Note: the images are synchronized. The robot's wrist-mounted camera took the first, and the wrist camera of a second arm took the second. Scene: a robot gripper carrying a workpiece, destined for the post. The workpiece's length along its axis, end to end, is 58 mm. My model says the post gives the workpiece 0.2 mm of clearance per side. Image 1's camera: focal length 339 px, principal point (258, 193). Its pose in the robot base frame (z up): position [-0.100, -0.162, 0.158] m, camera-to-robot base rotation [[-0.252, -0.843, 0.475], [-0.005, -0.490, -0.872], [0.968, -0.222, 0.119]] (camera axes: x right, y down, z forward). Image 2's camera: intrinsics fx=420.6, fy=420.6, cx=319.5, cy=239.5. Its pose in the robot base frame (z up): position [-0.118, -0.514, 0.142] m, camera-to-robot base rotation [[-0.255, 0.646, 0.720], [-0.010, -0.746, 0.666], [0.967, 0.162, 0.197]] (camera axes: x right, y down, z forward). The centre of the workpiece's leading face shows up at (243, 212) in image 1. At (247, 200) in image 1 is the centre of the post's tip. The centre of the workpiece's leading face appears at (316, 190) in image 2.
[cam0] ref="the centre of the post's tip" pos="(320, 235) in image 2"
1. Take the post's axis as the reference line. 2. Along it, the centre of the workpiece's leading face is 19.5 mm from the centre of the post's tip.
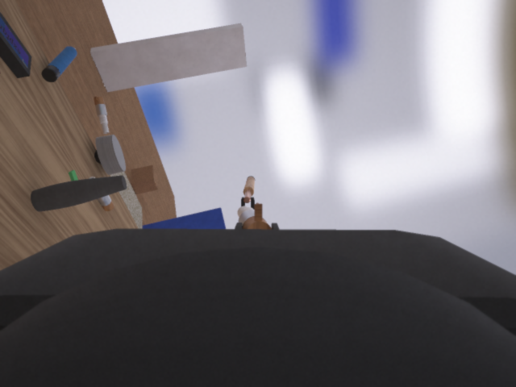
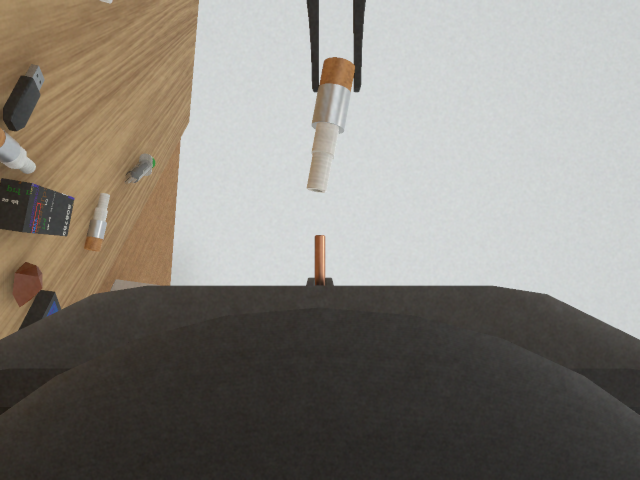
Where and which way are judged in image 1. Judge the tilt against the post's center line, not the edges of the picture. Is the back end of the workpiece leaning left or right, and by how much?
Right, 10°

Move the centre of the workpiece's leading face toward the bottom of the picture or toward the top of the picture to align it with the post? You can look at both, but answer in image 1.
Up

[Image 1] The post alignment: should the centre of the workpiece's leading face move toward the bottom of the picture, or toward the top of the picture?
Up

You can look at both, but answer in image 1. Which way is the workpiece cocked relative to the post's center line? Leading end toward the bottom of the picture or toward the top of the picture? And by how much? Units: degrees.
Up, 1°
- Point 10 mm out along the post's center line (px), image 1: (246, 202)
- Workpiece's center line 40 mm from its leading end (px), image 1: (253, 226)
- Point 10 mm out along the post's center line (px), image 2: (320, 213)
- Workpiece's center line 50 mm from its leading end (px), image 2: (336, 83)
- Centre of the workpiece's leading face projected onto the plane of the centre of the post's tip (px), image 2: (316, 234)
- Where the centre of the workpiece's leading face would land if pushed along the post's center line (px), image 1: (244, 207)

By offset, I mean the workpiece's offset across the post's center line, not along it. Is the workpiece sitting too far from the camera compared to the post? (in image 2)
No

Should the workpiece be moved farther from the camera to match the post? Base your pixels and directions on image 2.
Yes

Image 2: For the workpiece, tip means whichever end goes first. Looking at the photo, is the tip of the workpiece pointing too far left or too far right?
It's pointing too far left.
